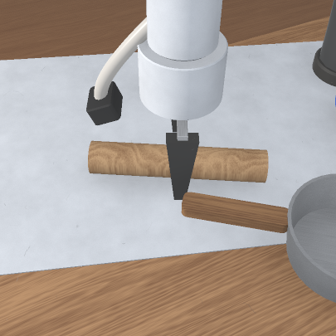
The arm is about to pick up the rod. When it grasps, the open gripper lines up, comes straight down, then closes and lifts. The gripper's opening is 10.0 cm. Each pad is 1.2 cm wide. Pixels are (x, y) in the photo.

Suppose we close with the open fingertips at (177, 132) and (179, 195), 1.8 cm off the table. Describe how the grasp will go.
It's held firmly, and lifts cleanly.
